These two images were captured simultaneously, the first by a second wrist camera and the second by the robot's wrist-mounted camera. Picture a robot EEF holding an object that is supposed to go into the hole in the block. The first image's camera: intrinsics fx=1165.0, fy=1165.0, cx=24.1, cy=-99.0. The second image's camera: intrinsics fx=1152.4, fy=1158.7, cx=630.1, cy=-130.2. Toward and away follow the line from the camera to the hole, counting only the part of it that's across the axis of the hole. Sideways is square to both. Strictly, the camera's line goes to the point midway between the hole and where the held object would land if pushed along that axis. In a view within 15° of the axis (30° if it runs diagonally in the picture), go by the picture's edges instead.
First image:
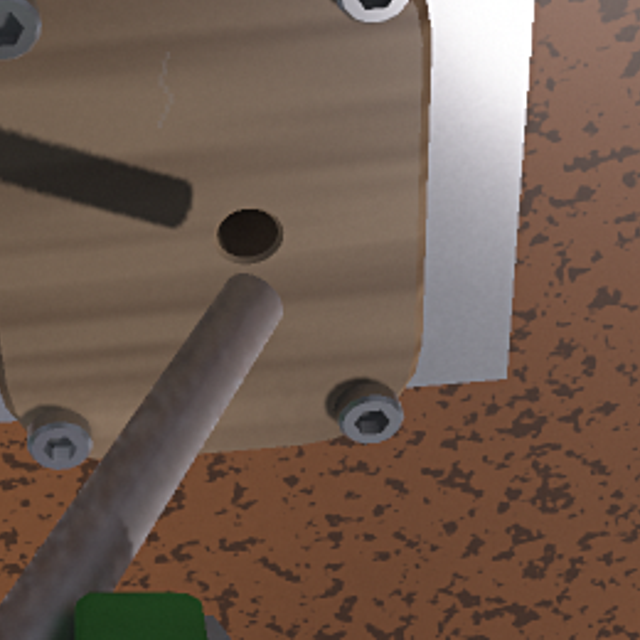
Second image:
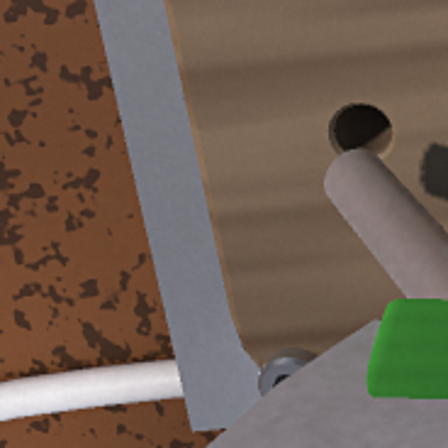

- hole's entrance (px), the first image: (248, 236)
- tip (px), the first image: (253, 300)
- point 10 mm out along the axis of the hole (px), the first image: (270, 318)
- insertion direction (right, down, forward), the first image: [0.00, -0.40, 0.92]
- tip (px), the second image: (353, 177)
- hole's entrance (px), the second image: (362, 133)
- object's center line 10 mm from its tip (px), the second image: (399, 230)
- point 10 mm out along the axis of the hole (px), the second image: (335, 189)
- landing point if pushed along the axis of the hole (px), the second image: (373, 133)
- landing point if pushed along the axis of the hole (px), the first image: (237, 236)
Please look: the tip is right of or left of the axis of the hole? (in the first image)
left
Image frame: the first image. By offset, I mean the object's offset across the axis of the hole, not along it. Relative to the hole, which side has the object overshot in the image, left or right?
Left
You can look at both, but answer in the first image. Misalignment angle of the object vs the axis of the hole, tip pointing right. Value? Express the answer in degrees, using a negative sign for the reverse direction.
+32
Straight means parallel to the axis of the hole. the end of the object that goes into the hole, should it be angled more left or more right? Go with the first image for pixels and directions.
left
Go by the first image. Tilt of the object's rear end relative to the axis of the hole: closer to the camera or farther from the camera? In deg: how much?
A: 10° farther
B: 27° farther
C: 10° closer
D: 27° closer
C
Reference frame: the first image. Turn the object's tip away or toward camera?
toward
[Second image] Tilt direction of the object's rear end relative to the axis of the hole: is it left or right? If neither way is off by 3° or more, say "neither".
right
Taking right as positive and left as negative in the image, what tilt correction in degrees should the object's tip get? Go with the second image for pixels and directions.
30°
